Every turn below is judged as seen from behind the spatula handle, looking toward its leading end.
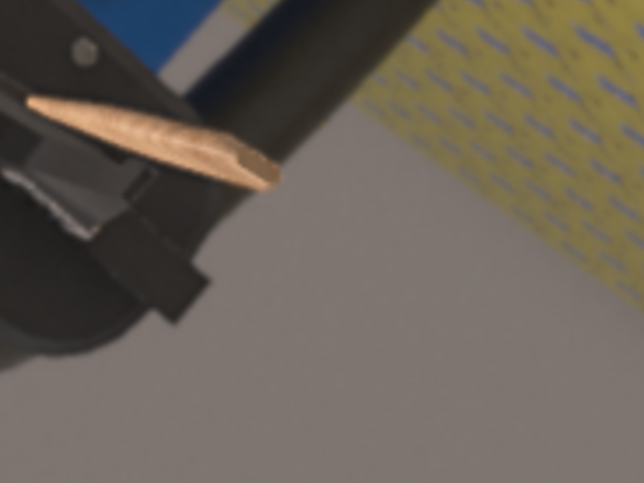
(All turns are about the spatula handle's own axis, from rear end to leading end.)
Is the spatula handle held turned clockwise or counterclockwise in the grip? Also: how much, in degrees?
11 degrees clockwise

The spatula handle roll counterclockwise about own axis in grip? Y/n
No
